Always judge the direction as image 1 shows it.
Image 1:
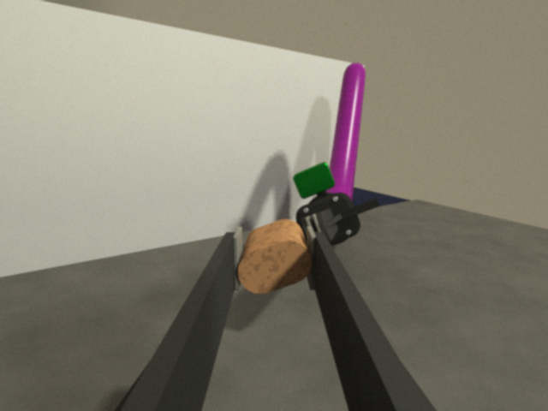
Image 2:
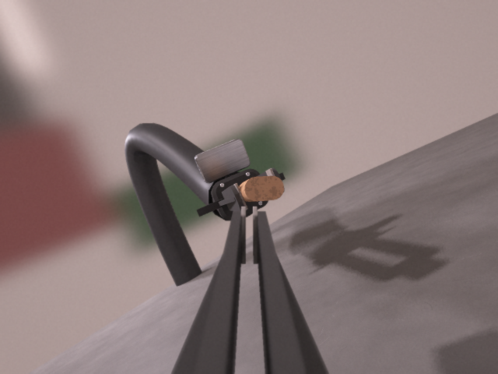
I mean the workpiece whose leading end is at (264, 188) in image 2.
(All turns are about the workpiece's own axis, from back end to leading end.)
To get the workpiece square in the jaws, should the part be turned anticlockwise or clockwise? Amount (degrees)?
Clockwise, 19.6°
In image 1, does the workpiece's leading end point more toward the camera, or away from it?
Away
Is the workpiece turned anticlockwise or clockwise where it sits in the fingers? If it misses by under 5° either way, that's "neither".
Anticlockwise
